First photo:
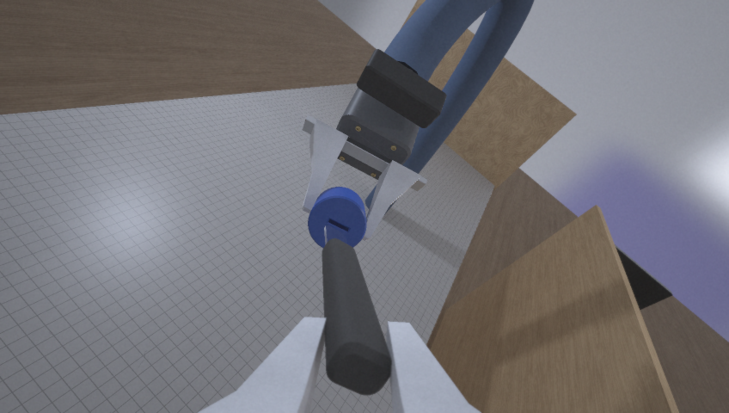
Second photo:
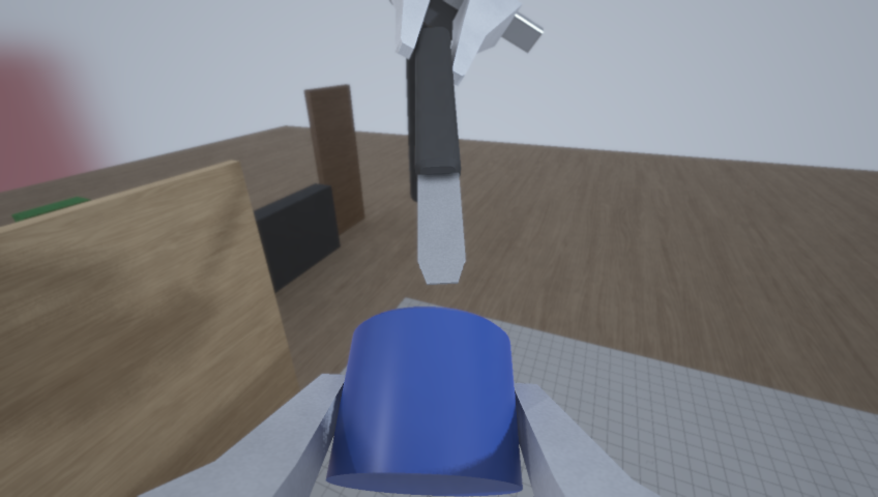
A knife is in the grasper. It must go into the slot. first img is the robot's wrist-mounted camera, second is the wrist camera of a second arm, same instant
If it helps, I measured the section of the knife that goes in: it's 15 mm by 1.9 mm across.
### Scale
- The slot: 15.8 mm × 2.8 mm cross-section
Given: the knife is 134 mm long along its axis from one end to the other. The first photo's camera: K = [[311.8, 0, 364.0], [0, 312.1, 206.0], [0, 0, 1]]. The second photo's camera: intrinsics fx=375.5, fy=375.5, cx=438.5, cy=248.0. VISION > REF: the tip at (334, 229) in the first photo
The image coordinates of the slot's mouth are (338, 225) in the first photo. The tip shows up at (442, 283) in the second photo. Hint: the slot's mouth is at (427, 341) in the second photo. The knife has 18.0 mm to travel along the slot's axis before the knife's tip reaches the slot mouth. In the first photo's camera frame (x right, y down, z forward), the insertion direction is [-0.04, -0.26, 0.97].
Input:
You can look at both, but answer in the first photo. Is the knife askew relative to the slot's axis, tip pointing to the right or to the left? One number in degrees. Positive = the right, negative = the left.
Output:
-5.6

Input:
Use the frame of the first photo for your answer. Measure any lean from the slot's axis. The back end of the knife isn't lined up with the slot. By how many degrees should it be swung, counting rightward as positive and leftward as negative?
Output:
-5.6°

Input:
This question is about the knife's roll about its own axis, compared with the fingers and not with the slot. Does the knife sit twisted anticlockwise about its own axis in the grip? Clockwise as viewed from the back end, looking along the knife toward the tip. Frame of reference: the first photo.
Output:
No

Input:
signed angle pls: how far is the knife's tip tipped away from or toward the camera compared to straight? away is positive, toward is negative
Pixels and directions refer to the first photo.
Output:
+4.1°

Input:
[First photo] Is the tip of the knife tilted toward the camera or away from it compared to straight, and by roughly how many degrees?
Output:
Away from the camera, 4.1°

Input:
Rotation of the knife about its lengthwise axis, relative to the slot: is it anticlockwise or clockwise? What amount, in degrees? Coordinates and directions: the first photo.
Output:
Clockwise, 4.8°

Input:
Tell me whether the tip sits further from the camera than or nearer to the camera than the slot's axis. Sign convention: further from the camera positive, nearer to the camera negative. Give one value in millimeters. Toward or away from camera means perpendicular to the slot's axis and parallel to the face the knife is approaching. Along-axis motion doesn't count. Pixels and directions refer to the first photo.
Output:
-3.1

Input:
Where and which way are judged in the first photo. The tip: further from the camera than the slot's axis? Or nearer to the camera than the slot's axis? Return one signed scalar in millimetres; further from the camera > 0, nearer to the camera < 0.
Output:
-3.1
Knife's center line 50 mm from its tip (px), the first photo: (339, 255)
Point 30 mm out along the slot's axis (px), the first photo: (336, 240)
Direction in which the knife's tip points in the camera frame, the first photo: [-0.14, -0.20, 0.97]
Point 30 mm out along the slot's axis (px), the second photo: (432, 255)
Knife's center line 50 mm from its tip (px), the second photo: (437, 163)
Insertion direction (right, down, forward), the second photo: [-0.04, 0.79, -0.61]
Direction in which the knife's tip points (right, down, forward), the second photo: [0.03, 0.85, -0.53]
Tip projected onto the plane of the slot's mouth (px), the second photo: (440, 339)
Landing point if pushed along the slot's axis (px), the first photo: (335, 221)
